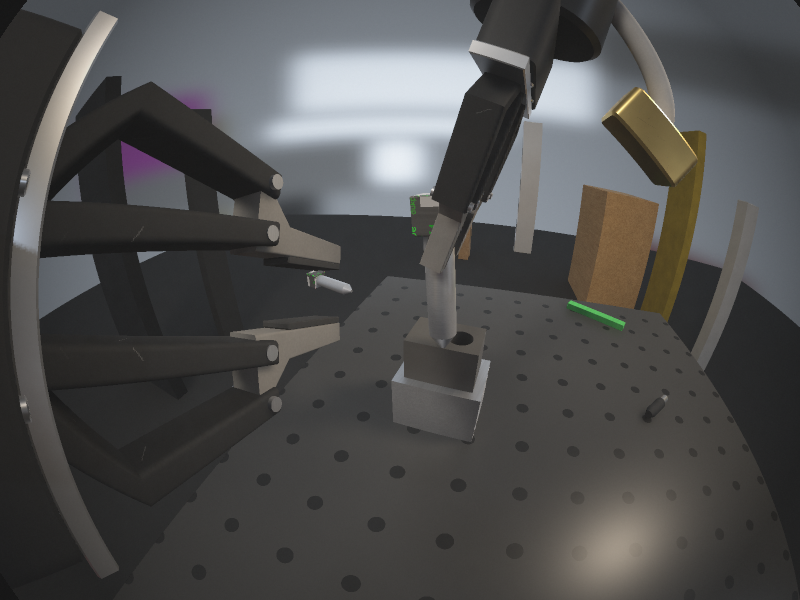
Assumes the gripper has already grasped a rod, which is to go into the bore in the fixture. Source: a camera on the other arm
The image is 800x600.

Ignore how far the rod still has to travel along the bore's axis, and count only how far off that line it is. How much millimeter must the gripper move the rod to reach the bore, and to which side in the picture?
11.4 mm to the right
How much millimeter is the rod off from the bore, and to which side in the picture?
11.4 mm to the left
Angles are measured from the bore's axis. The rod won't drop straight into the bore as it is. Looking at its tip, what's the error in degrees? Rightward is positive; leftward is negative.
+5°
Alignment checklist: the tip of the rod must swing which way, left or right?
left
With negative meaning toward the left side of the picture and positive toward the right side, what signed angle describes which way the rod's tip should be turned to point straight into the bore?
-5°
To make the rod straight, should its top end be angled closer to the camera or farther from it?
It should be angled closer to the camera.
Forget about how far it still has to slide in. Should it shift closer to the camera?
No
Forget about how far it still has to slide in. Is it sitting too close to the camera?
Yes
